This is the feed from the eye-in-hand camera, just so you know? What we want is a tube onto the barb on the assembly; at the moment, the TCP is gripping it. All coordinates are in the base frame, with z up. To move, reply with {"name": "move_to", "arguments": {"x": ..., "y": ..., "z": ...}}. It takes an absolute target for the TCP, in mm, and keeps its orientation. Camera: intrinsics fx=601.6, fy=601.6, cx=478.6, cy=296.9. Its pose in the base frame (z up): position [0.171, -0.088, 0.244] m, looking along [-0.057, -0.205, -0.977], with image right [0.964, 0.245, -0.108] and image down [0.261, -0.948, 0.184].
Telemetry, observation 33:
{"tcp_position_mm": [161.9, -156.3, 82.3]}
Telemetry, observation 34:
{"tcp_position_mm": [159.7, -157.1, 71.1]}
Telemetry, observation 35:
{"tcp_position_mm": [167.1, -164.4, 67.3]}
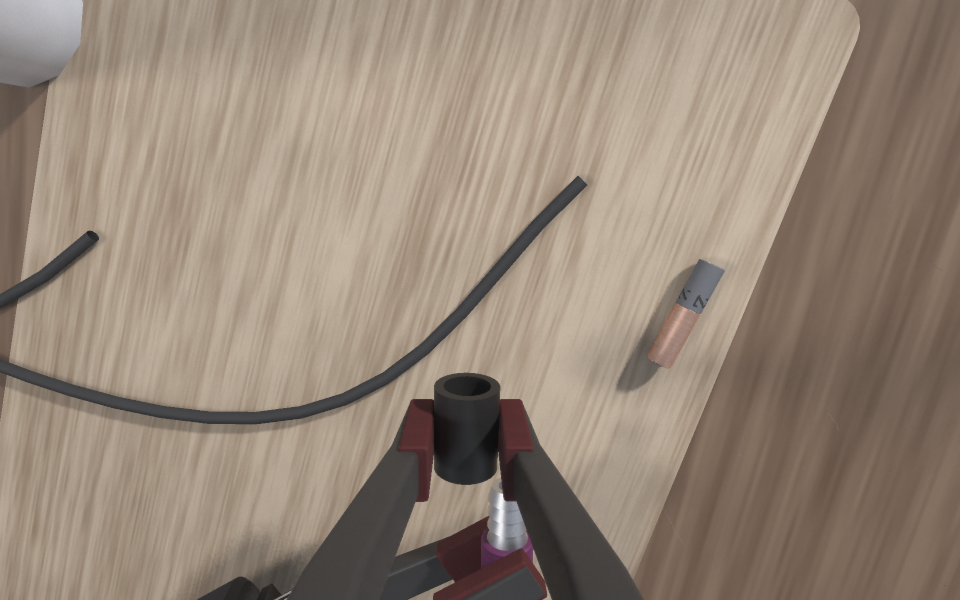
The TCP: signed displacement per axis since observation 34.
[7.4, -7.3, -3.8]
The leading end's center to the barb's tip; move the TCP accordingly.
{"name": "move_to", "arguments": {"x": 182.2, "y": -172.0, "z": 56.4}}
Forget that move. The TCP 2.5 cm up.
{"name": "move_to", "arguments": {"x": 167.1, "y": -164.4, "z": 92.3}}
